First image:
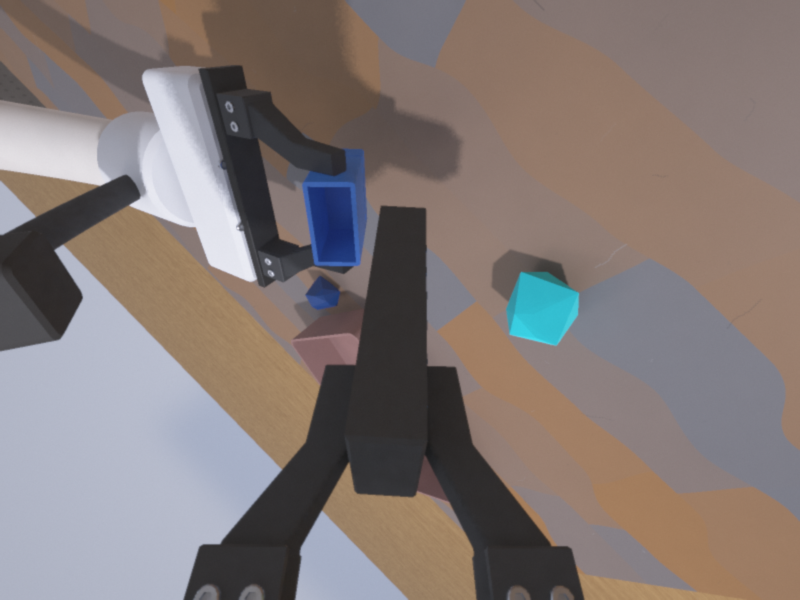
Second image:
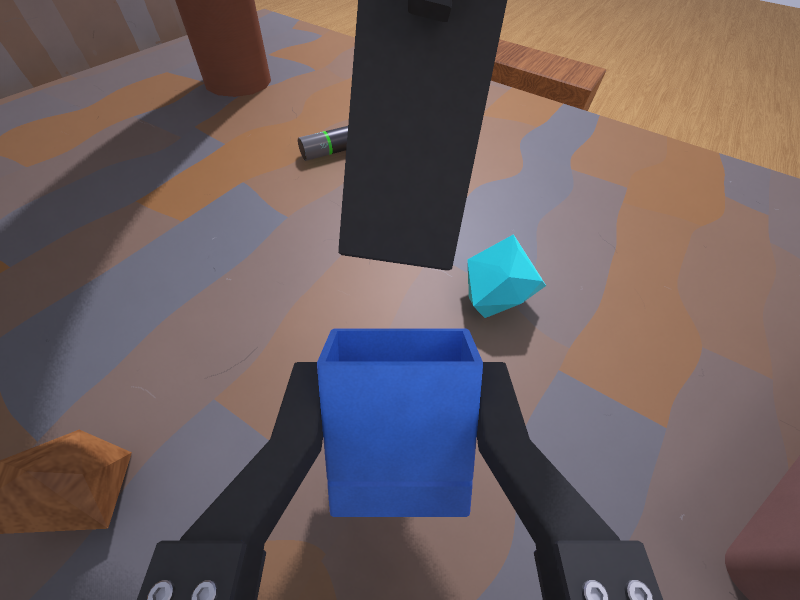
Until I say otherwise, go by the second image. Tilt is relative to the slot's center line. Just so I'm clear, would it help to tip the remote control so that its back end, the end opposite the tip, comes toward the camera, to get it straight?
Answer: No

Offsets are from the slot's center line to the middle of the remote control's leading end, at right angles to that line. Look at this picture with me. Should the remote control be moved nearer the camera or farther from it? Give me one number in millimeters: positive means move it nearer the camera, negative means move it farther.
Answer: +31.0 mm

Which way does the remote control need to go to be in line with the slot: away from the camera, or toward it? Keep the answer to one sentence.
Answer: It needs to go toward the camera.

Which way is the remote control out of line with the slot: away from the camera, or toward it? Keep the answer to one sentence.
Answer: It is out of line away from the camera.

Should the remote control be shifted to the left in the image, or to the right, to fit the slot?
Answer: It should be shifted to the right.

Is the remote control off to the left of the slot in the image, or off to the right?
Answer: It's off to the left.

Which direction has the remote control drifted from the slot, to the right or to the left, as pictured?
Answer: It has drifted to the left.

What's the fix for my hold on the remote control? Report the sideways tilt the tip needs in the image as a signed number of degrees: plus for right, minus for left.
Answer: 8°

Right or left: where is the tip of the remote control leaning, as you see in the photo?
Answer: left
